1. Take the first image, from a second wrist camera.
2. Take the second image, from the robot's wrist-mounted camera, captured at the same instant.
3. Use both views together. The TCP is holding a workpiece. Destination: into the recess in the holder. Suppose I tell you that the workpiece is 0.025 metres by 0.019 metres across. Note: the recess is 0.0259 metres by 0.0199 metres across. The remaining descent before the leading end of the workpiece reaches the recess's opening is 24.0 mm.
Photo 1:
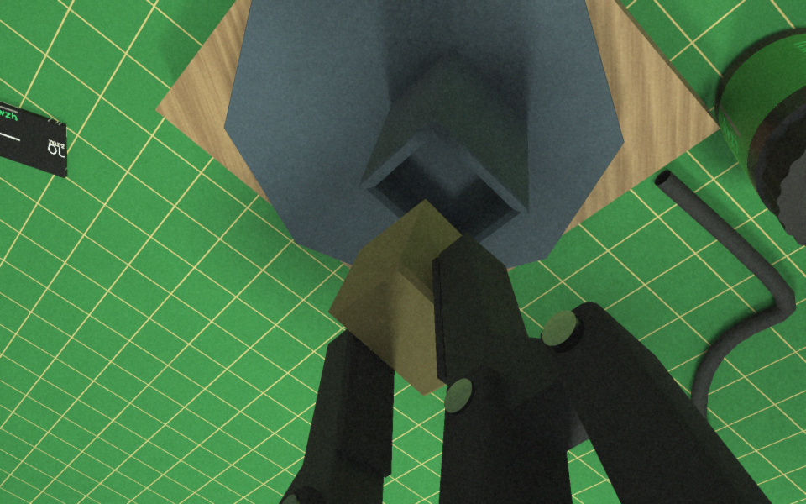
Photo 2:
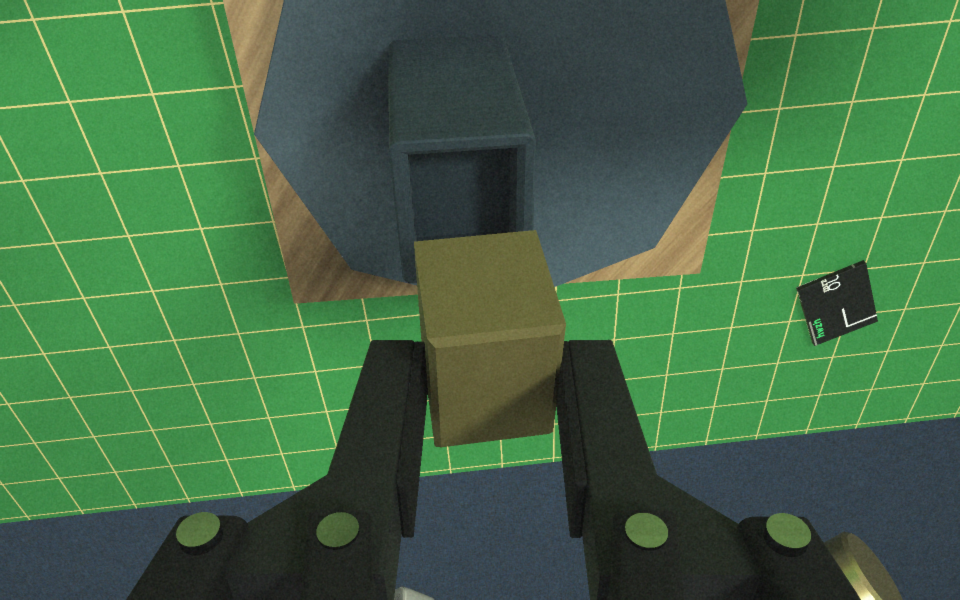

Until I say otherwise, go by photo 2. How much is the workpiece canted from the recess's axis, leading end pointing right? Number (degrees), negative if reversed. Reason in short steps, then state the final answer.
Leading end at [474, 290]
20 mm back along its center line: [494, 382]
If it were straight, that would be at [486, 376]
The difference has a component of 6.6 px right
At about 6.81 px/mm, that's 6.6 / 6.81 = 1.0 mm
Its tail end leans asin(1.0 / 20) = 3° that way, so its leading end points left
So: -3

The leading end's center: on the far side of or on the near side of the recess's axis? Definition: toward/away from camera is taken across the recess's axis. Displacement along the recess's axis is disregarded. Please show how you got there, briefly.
Photo 2: leading end at [474, 290], recess at [465, 214]
Photo 1: leading end at [436, 264], recess at [442, 200]
Let g be the gap along the axis, d the offset away from photo 2's camera, and s the offset to the right in photo 2
s ≈ -0.2 mm
In photo 2 it looks 12.5 mm out along the axis: 0.56 g + 0.83 d = 12.5
In photo 1 it looks 12.8 mm out along the axis: 0.52 g - 0.44 d + 0.73 s = 12.8
Solving: g = 24.0 mm, d = -1.1 mm
So: near side

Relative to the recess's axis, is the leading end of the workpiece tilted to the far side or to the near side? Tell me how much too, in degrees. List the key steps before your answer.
If it were straight, the workpiece would be seen about 40° from end-on
It's seen about 44° from end-on
Its tail end leans 44 - 40 = 4° to the far side, so its leading end points to the near side
So: 4° to the near side

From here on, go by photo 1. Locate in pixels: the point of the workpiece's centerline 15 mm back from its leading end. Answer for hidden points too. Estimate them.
[420, 311]

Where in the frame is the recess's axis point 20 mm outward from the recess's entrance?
[433, 250]

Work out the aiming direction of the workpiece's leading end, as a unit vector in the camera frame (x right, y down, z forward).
[0.24, -0.56, 0.79]

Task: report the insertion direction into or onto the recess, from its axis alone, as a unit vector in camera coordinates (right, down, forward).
[0.15, -0.58, 0.80]

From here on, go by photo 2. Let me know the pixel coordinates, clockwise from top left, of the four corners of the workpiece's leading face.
[419, 241], [528, 231], [522, 331], [426, 342]

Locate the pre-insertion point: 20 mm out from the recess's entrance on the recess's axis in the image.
[474, 280]

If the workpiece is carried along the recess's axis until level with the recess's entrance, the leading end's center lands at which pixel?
[463, 210]

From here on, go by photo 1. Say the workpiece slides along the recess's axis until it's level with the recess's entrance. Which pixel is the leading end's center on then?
[447, 202]

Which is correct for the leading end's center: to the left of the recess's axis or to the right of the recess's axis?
right

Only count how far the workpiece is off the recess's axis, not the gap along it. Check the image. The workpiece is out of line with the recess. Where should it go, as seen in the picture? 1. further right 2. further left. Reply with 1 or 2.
2
